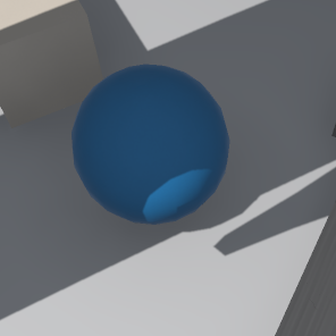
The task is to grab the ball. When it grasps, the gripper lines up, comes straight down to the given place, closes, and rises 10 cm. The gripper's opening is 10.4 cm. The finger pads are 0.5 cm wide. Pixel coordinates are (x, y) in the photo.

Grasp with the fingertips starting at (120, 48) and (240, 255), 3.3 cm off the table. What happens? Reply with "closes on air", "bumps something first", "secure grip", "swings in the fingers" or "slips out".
secure grip
